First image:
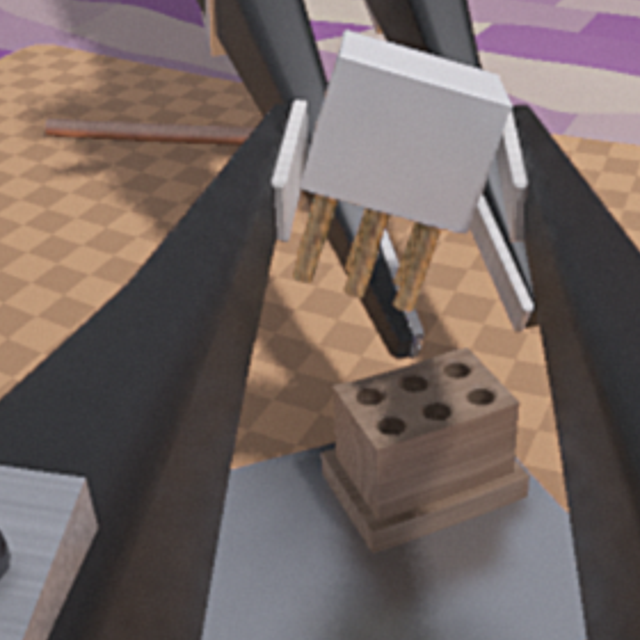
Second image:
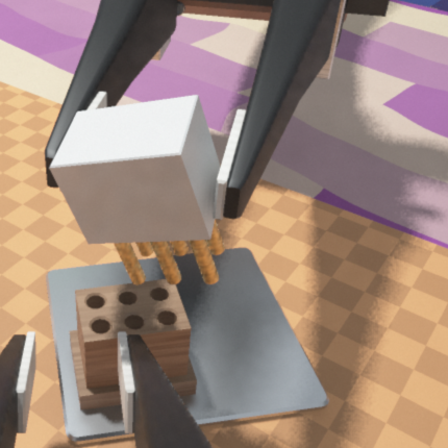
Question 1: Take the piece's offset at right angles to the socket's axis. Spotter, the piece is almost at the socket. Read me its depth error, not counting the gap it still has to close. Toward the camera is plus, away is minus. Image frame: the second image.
+6.0 mm

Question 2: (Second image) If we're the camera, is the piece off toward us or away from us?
toward us

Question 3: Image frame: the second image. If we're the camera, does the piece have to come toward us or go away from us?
away from us

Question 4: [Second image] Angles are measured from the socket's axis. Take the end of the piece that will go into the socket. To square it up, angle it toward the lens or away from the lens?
Toward the lens

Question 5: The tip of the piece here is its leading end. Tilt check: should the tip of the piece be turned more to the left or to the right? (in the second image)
left

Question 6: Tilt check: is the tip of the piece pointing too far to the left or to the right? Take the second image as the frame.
right

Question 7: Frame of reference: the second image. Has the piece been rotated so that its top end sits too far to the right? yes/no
no

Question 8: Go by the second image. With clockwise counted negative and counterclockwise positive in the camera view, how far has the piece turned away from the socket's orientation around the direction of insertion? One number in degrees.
-26.4°

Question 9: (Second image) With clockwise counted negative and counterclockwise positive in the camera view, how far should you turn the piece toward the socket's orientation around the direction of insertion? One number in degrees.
+26.4°

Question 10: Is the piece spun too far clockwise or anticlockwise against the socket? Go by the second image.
clockwise

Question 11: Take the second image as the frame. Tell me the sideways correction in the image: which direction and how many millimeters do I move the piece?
Left, 10.2 mm

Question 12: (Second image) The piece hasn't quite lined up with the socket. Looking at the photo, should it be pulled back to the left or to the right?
It should be pulled back to the left.
